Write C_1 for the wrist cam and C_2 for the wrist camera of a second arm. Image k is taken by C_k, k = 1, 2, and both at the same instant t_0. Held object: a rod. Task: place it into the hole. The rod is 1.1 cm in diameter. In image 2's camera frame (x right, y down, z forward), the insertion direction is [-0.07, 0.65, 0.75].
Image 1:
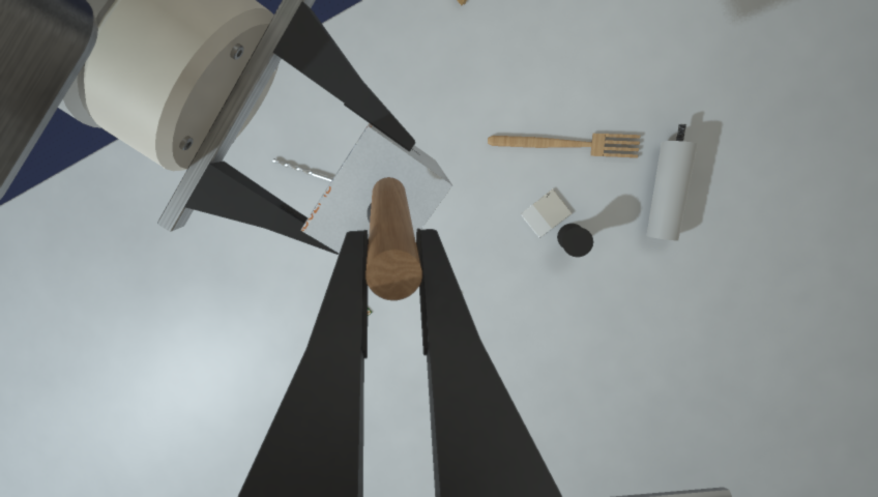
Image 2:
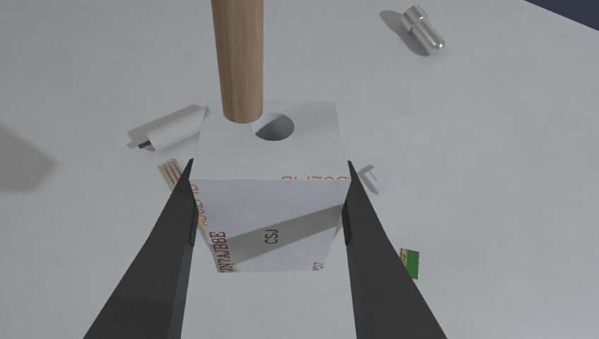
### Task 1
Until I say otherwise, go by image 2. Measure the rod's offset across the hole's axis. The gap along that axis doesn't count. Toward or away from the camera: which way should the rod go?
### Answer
Away from the camera

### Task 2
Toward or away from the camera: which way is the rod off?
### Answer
Toward the camera

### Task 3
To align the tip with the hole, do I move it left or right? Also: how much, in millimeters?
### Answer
Right, 9 mm

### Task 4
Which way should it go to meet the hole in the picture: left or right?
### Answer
Right

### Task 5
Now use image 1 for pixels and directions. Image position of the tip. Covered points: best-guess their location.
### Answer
[389, 193]

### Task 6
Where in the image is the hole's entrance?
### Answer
[385, 214]

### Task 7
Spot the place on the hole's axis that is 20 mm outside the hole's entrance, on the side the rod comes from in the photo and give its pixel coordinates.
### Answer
[385, 230]

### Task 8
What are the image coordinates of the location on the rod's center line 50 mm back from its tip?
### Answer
[392, 248]

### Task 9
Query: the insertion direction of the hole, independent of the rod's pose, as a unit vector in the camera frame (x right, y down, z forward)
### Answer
[-0.11, -0.33, 0.94]

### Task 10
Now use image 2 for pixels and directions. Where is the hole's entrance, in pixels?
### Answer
[273, 126]

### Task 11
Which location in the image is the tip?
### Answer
[243, 111]

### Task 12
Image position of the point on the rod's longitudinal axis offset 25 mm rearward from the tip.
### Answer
[238, 18]

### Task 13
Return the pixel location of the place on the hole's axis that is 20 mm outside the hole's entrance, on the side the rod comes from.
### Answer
[273, 68]

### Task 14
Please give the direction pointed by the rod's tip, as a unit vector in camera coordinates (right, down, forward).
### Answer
[-0.09, 0.68, 0.73]

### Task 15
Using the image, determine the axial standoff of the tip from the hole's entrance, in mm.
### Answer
9 mm

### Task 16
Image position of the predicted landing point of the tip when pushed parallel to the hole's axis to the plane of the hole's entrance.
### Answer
[245, 135]

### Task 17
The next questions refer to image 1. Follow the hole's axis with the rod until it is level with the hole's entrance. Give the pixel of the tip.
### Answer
[388, 188]
